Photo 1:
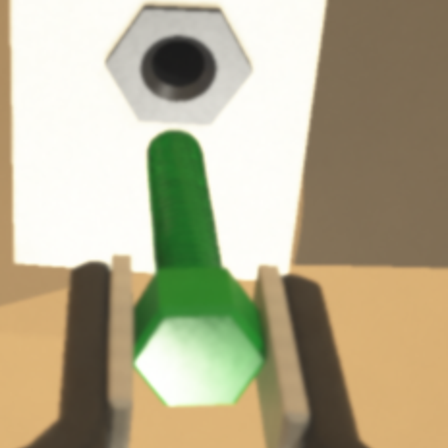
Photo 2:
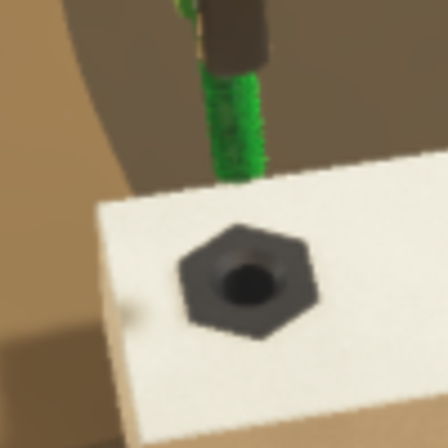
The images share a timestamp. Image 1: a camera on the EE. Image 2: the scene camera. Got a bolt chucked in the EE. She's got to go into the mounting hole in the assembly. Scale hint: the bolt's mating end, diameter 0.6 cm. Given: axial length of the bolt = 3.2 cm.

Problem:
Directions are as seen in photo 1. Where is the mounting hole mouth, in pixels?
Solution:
(178, 69)
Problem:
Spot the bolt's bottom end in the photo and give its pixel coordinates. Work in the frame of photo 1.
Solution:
(174, 152)
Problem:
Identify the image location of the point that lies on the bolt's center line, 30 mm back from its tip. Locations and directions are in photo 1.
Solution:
(197, 348)
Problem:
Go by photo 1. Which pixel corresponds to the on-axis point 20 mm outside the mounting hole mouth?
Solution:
(179, 163)
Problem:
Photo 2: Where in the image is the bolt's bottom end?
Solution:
(240, 167)
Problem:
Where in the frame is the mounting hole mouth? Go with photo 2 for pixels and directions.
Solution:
(248, 277)
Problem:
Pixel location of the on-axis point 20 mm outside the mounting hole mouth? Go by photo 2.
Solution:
(244, 157)
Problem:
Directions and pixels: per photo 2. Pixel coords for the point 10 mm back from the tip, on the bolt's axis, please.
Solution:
(231, 102)
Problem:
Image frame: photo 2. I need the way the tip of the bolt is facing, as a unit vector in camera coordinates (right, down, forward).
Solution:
[0.02, 0.79, 0.61]
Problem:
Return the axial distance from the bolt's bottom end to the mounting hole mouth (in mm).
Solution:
19 mm
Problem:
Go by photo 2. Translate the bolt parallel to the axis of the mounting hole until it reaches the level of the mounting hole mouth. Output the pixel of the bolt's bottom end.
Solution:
(243, 282)
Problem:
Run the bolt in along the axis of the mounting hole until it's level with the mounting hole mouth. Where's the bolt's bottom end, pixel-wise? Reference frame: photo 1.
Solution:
(173, 64)
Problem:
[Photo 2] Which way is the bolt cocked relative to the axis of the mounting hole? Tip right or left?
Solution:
right
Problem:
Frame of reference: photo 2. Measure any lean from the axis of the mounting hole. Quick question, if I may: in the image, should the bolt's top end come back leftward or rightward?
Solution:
It should come back 4° rightward.
